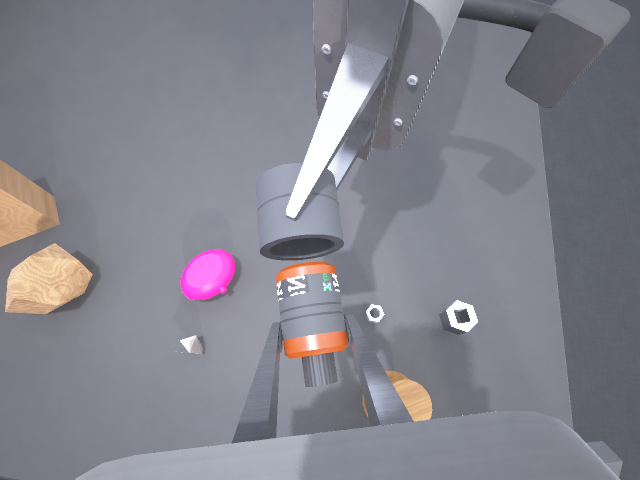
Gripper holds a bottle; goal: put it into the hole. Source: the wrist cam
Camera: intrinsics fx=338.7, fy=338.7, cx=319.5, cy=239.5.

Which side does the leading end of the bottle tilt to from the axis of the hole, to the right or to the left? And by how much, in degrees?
left, 2°
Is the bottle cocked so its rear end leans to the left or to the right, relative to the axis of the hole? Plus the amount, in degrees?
right, 2°
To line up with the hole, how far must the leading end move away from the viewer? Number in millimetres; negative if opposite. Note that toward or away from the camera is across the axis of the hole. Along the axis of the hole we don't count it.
-3.3
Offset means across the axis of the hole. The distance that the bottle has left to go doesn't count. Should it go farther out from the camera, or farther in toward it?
Farther in toward the camera, 3.3 mm.
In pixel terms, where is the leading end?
(305, 269)
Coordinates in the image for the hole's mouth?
(302, 248)
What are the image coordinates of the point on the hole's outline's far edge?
(303, 257)
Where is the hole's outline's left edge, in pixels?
(269, 252)
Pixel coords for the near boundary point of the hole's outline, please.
(301, 238)
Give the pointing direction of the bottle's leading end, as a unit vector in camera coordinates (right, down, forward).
[-0.15, -0.94, 0.31]
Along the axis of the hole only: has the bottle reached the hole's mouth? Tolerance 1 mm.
no
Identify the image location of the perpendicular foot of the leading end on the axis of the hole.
(304, 267)
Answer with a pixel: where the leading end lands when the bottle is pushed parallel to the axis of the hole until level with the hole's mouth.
(303, 250)
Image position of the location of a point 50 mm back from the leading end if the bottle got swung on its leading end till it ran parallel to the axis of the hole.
(317, 383)
